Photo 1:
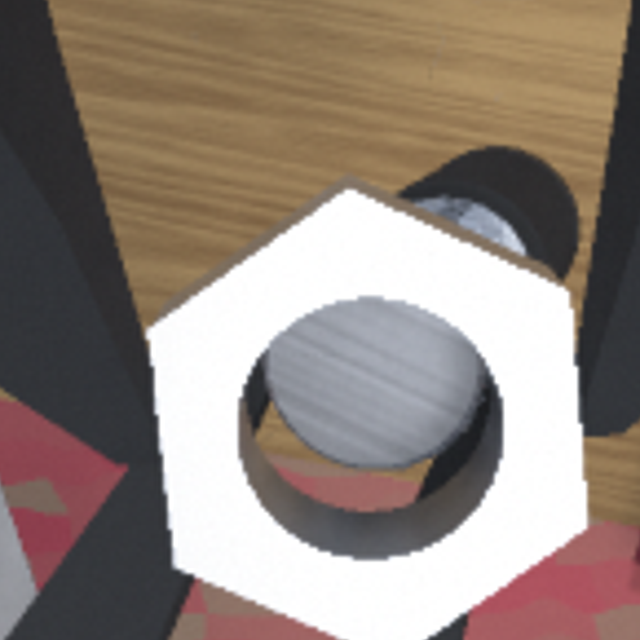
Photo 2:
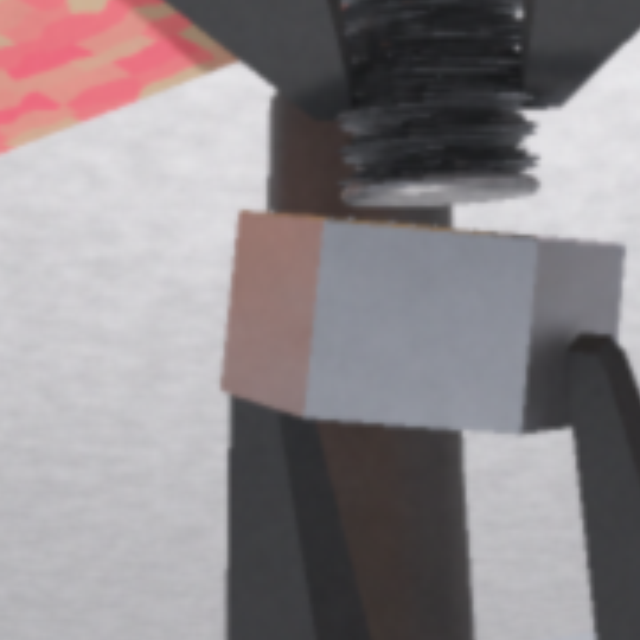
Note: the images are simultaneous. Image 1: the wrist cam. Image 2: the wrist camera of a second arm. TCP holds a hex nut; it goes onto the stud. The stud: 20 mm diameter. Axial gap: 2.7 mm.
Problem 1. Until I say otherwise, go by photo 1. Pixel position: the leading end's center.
x=369, y=391
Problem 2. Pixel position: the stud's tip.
x=372, y=362
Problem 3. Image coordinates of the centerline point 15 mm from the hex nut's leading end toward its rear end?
x=371, y=425
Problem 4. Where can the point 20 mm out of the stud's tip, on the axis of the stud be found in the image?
x=335, y=402
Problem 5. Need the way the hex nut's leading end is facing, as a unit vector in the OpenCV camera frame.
[-0.09, -0.19, 0.98]
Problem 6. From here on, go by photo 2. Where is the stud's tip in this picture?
x=442, y=198
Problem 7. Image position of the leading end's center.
x=433, y=226
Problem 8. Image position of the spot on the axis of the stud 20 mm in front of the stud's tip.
x=452, y=408
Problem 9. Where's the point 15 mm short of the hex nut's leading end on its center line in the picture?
x=418, y=385
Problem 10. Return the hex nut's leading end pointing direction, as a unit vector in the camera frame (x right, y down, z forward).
[0.09, -0.99, 0.09]
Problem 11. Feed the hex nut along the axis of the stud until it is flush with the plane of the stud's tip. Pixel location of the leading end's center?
x=432, y=197
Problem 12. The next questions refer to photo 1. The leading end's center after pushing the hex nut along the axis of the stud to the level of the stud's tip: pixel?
x=373, y=386
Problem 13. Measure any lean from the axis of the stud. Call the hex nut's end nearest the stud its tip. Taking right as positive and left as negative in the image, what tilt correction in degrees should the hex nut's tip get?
9°
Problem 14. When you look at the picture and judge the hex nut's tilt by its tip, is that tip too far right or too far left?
The tip is too far left.
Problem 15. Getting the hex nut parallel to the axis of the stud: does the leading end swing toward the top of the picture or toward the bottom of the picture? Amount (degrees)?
down, 1°
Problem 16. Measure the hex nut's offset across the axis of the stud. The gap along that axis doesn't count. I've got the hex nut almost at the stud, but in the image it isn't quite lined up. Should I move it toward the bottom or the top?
top
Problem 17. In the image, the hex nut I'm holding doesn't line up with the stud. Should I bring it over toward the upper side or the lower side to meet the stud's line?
upper
